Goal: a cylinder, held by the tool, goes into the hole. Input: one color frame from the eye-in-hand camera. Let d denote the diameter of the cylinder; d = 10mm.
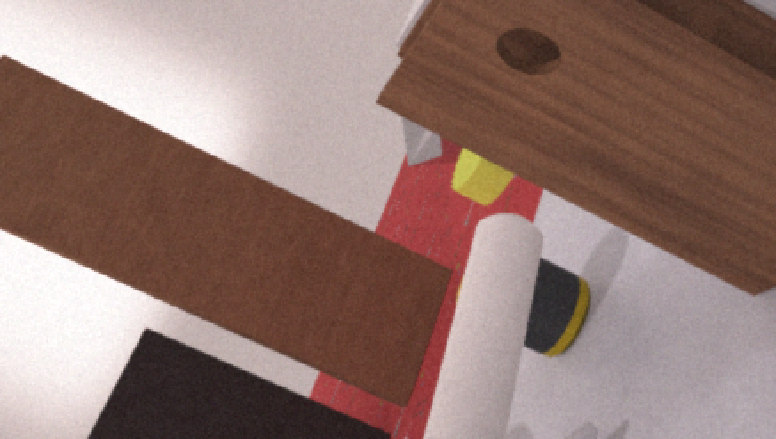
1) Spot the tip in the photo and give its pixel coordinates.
(511, 228)
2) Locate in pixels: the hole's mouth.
(528, 52)
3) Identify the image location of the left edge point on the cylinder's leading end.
(487, 221)
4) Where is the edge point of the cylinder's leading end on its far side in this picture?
(506, 241)
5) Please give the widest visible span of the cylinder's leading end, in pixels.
49 px
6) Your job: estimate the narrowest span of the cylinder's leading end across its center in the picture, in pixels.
28 px
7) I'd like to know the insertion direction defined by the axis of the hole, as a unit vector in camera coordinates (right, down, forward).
[0.28, -0.80, 0.53]
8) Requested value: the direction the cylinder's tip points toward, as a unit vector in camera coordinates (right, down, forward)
[0.21, -0.76, 0.61]
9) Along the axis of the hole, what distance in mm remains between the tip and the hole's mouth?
32 mm
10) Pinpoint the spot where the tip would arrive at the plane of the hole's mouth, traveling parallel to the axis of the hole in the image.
(561, 66)
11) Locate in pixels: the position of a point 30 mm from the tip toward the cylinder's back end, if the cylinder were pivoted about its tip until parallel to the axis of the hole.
(451, 418)
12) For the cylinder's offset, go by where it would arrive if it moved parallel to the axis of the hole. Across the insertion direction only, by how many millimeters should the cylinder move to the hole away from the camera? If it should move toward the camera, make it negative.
-1 mm
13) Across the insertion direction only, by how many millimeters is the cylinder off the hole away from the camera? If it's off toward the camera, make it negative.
+1 mm
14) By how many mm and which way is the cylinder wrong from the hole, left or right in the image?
6 mm right
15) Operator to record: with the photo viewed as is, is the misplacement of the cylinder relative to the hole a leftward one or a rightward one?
Rightward
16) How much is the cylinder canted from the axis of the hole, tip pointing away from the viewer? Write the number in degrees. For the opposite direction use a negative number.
6
